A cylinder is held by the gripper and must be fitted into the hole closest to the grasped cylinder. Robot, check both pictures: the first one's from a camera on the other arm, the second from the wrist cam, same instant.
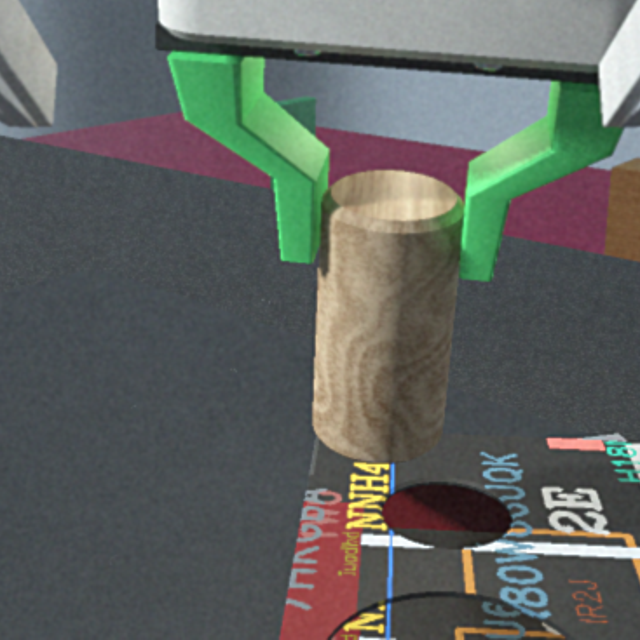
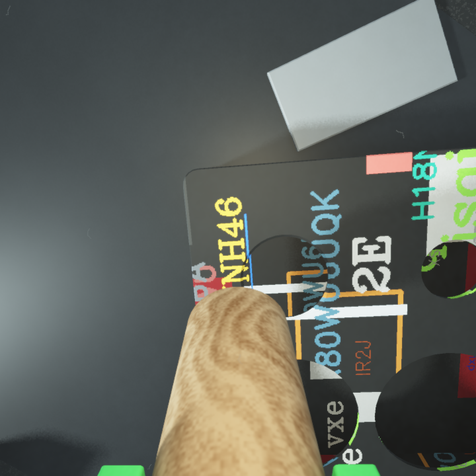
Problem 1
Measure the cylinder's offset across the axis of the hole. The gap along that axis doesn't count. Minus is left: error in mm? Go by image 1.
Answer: -17.6 mm
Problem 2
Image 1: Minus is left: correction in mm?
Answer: 17.6 mm
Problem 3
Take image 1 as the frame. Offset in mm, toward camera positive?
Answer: 6.7 mm
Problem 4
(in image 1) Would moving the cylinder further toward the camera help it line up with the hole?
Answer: No
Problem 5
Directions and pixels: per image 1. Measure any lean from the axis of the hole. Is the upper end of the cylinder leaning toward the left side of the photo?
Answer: No
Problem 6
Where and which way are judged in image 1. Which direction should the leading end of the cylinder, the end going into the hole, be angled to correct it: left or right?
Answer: right
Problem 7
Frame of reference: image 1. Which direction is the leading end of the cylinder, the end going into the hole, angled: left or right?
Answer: left
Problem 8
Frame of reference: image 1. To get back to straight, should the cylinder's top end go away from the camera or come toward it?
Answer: Away
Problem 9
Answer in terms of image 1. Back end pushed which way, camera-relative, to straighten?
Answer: Away from the camera.
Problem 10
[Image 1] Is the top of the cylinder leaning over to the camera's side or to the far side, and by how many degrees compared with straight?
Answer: To the camera's side, 10 degrees.
